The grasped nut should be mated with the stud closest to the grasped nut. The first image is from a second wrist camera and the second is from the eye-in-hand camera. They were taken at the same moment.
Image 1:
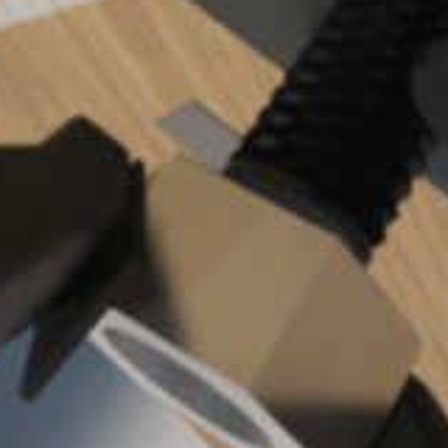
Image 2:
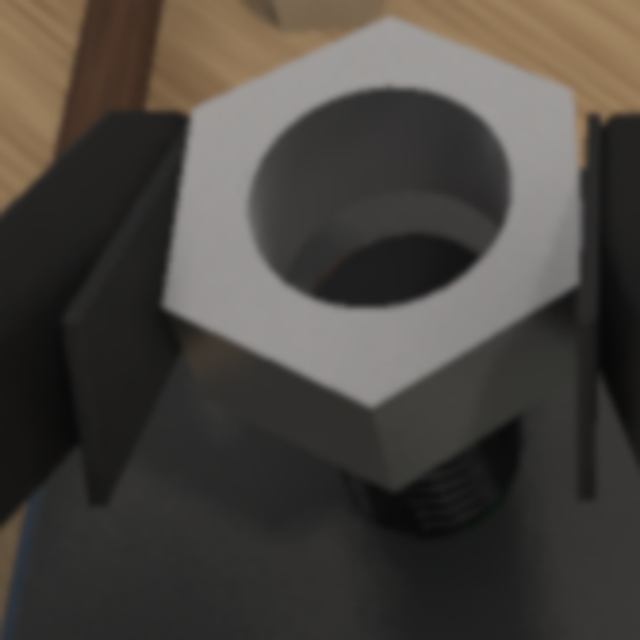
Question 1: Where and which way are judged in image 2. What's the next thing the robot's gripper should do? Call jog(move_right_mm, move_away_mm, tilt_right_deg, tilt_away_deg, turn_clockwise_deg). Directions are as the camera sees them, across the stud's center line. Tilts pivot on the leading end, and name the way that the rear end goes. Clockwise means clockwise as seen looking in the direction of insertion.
jog(-0.1, -0.4, 0, 0, 0)
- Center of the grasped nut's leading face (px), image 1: (269, 255)
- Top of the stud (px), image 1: (290, 223)
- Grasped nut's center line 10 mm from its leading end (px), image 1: (209, 352)
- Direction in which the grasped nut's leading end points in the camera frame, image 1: [0.56, -0.73, 0.39]
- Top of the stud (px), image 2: (405, 318)
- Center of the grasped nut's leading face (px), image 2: (401, 291)
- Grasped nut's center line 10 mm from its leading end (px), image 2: (387, 219)
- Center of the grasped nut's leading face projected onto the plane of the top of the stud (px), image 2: (405, 313)
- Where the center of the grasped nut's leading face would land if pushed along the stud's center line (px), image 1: (289, 223)
